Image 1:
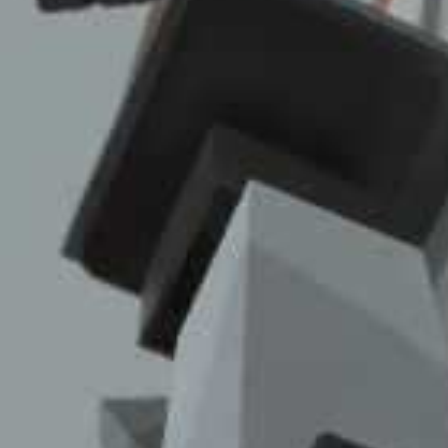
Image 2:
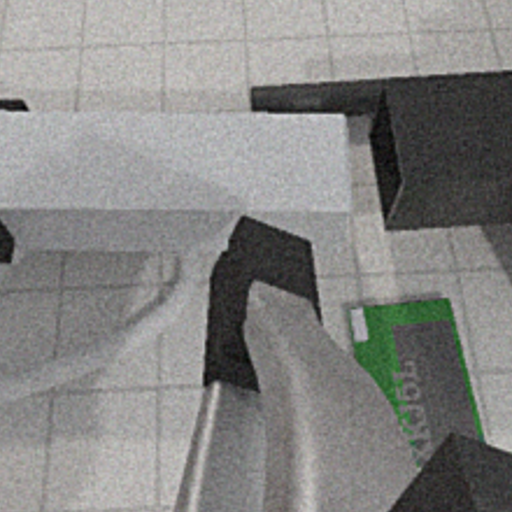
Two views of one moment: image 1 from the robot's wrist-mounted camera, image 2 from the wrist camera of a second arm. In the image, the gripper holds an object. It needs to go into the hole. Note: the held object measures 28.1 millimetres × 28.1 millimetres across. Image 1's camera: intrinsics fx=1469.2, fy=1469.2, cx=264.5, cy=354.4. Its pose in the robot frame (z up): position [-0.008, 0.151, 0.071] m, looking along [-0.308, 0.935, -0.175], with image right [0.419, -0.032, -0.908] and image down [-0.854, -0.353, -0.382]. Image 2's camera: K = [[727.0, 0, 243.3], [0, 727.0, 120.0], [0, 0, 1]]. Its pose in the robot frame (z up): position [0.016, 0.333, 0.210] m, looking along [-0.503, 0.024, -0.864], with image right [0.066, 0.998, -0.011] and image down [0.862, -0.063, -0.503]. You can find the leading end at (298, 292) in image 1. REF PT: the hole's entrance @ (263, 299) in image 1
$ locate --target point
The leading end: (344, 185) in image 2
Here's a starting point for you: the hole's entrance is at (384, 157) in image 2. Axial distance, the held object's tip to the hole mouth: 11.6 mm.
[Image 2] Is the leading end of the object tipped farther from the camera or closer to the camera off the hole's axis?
Closer
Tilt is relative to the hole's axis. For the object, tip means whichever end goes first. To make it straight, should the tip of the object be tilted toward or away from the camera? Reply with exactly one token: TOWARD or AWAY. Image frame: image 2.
AWAY
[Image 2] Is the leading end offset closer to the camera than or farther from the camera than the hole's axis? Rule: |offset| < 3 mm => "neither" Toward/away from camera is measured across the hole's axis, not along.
neither
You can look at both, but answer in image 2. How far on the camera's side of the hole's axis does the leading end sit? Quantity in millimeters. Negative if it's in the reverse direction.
0.7
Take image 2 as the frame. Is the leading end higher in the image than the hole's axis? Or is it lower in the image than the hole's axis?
Lower
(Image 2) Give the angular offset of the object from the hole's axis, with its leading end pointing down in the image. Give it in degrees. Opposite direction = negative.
4
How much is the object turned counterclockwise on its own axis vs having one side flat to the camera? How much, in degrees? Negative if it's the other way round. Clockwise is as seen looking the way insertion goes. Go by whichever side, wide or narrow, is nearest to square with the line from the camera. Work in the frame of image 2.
26
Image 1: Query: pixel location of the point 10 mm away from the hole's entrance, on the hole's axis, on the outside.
(265, 319)
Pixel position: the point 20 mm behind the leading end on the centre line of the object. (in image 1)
(300, 346)
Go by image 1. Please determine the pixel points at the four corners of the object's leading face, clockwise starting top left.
(254, 186), (410, 251), (339, 391), (188, 331)
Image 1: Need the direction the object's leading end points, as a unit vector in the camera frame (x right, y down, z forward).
[0.00, -0.42, 0.91]
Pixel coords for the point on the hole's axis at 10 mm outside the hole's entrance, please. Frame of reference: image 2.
(347, 159)
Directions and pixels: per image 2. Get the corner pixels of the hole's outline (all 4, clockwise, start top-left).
(383, 84), (402, 181), (384, 225), (369, 136)
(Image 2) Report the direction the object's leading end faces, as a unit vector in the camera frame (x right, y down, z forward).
[1.00, 0.01, -0.02]
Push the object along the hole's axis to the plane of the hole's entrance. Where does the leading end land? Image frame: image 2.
(386, 182)
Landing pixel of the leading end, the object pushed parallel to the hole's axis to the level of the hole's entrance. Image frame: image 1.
(294, 269)
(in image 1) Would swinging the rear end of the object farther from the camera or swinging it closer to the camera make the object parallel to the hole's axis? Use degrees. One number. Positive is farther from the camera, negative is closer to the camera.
-4
